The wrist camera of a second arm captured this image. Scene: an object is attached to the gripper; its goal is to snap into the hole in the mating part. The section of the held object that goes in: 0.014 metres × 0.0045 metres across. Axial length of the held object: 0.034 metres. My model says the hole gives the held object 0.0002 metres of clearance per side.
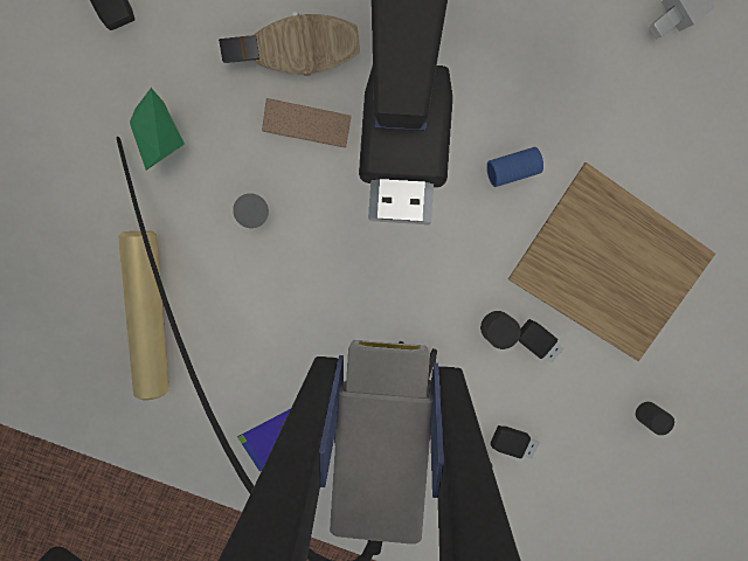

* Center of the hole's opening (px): (389, 346)
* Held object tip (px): (399, 221)
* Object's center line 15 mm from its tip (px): (404, 154)
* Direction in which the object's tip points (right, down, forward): [-0.07, 1.00, -0.01]
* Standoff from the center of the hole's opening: 29 mm
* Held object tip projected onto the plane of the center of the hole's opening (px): (390, 347)
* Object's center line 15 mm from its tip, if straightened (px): (404, 153)
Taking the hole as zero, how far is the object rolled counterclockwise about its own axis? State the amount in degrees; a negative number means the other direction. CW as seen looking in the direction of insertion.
0
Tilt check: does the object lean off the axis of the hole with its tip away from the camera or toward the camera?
Toward
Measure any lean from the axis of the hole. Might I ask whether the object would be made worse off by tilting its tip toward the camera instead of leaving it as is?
Yes
